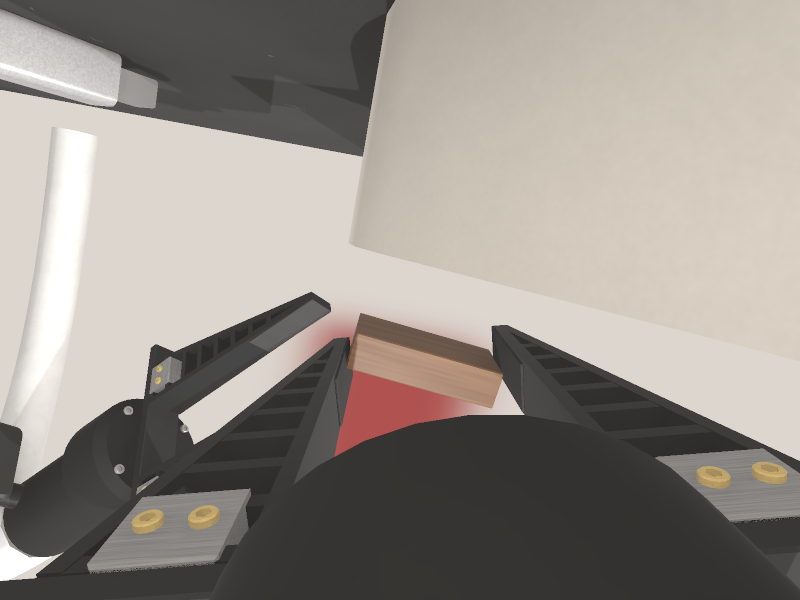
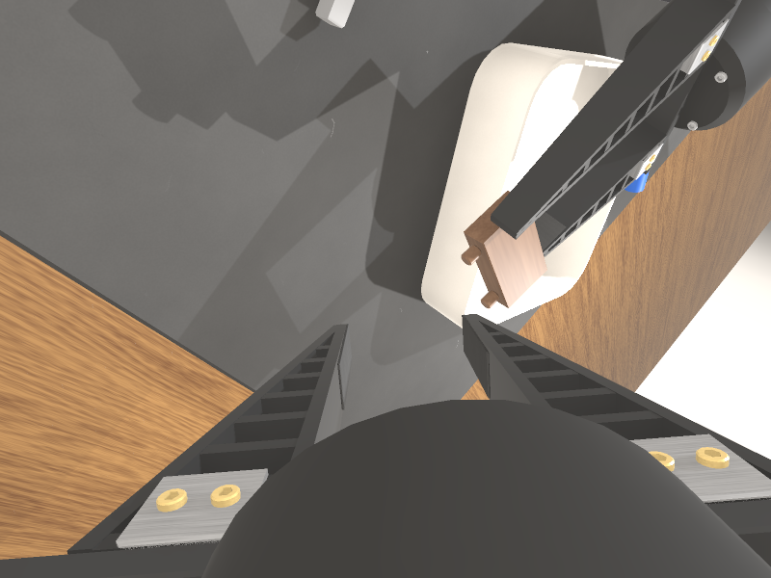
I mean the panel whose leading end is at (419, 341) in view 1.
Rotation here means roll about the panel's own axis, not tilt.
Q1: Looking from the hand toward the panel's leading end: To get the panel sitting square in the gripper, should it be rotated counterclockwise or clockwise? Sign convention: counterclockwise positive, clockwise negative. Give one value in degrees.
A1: +21
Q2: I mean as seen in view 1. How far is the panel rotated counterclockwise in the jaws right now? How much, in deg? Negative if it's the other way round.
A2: -21
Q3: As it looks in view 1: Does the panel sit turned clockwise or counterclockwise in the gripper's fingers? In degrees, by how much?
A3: clockwise, 21°
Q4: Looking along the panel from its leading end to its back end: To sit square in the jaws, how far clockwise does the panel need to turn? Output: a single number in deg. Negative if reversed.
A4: +21
